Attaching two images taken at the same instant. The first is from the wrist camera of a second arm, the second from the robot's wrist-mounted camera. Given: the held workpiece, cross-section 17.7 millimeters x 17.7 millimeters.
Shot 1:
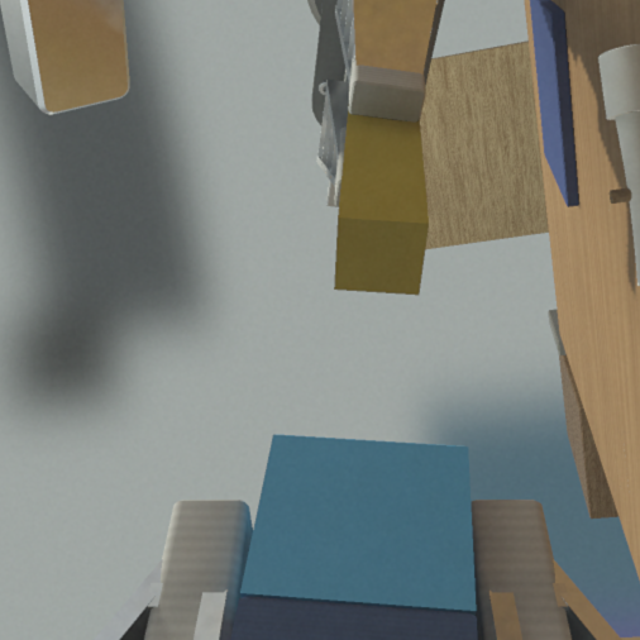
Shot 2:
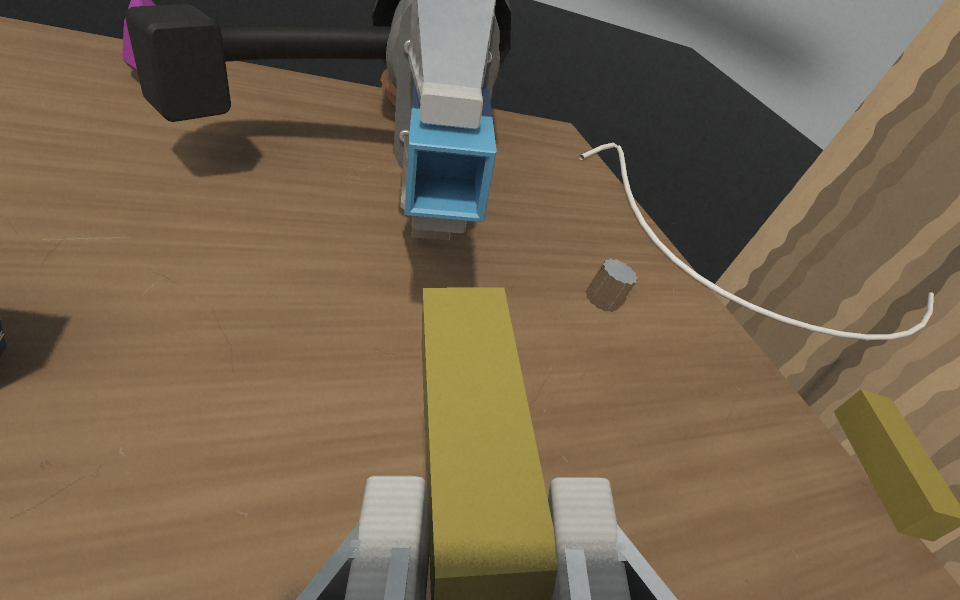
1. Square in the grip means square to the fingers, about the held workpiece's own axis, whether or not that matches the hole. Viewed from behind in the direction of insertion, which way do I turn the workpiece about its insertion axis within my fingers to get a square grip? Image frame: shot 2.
Anticlockwise
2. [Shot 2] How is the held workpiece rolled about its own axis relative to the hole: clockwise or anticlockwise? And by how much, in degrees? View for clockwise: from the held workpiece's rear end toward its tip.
anticlockwise, 3°
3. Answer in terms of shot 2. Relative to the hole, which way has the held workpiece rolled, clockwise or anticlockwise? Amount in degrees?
anticlockwise, 3°
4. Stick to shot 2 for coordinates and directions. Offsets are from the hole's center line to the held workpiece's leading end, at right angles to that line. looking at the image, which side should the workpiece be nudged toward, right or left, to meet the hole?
left
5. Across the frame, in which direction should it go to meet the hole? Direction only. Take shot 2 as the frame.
left
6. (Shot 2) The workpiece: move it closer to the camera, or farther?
Farther
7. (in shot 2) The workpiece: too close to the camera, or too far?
Too close
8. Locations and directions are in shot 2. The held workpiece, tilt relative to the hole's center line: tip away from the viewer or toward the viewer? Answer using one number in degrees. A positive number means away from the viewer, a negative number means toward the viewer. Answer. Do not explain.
2
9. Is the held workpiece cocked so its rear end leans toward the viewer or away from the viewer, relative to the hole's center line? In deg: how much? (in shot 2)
toward, 2°
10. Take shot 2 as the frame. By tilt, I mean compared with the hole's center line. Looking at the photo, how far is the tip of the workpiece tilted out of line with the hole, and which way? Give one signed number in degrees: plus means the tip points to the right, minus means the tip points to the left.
-3°
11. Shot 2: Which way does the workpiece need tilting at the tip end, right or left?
Right
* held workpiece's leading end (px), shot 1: (379, 257)
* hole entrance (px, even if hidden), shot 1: (369, 495)
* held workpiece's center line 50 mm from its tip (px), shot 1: (381, 144)
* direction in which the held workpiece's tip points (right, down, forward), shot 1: [-0.03, 0.58, -0.81]
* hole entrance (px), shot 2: (448, 185)
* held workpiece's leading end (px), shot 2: (461, 317)
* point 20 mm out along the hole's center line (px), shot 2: (448, 225)
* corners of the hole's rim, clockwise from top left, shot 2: (417, 152), (486, 159), (477, 215), (413, 209)
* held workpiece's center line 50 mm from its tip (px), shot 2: (485, 527)
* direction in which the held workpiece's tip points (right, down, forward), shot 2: [-0.10, -0.66, 0.75]
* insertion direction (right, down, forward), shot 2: [-0.04, -0.69, 0.72]
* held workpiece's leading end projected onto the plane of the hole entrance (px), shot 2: (457, 181)
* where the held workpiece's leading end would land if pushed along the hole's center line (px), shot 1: (358, 504)
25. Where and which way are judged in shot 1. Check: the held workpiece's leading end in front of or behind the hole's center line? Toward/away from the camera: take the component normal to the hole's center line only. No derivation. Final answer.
behind
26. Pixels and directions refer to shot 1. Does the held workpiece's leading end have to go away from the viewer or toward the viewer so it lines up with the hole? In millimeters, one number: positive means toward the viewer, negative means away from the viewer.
3
